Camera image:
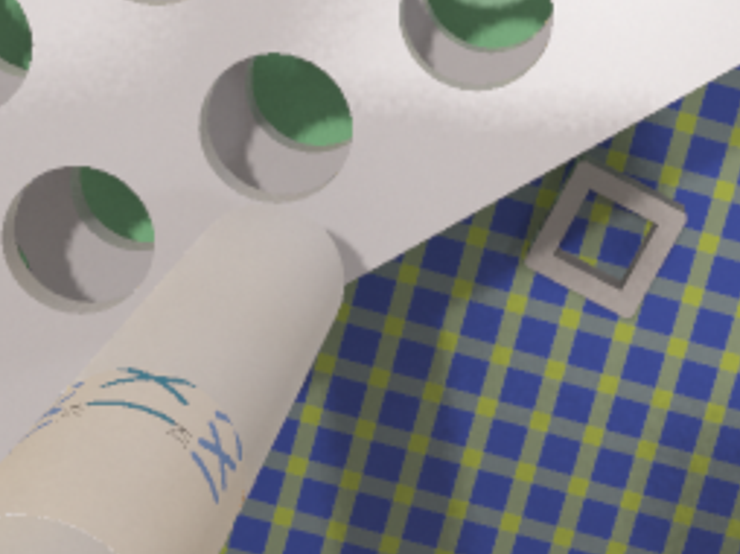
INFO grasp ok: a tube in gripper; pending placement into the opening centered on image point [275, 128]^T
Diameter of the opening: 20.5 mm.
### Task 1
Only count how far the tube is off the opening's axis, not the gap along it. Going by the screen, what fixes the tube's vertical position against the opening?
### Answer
Bring it higher
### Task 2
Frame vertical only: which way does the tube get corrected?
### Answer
Toward the top
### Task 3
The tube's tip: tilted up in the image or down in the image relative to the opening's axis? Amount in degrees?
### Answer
0.8° down
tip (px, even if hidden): (268, 277)
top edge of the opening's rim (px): (274, 52)
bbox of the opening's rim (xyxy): [199, 53, 352, 202]
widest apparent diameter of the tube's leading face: 140 px
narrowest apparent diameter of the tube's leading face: 135 px
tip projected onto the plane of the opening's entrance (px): (294, 235)
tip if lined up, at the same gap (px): (247, 160)
